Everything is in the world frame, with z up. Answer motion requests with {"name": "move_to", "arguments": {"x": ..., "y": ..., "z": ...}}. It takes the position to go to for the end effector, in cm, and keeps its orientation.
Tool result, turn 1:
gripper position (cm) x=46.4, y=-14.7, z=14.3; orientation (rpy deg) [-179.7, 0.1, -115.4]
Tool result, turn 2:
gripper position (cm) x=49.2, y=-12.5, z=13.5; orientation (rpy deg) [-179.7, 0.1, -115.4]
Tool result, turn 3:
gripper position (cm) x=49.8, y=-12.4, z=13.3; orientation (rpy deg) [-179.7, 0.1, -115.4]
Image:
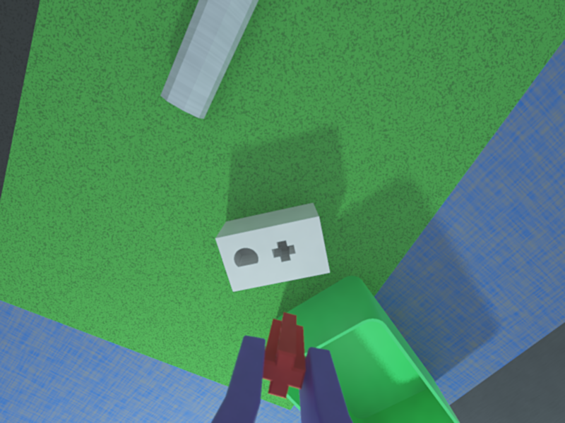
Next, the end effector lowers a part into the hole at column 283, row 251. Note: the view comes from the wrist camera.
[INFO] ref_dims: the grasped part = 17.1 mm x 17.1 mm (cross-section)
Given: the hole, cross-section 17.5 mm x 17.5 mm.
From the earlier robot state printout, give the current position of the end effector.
x=49.8, y=-12.4, z=13.3

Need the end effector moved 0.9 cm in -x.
{"name": "move_to", "arguments": {"x": 48.9, "y": -12.4, "z": 13.3}}

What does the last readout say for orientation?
[-179.7, 0.1, -115.4]

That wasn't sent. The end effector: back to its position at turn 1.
{"name": "move_to", "arguments": {"x": 46.4, "y": -14.7, "z": 14.3}}

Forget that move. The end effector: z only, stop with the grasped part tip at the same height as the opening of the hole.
{"name": "move_to", "arguments": {"x": 49.8, "y": -12.4, "z": 7.1}}
